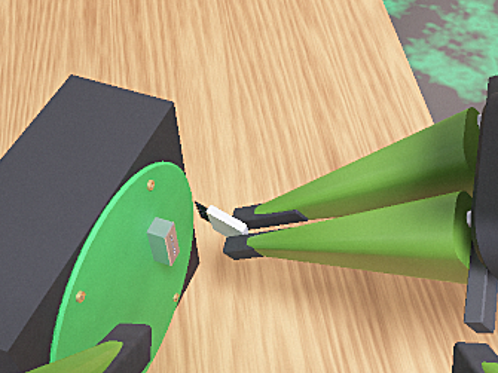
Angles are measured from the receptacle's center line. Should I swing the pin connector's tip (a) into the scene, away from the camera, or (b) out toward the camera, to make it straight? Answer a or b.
b
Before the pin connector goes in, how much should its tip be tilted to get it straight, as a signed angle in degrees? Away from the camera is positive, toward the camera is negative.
-7°
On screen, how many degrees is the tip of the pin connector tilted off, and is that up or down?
12°, up
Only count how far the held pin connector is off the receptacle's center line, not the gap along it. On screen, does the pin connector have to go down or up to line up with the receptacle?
Down
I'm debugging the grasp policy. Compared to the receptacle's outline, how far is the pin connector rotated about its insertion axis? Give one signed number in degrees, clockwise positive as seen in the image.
-11°
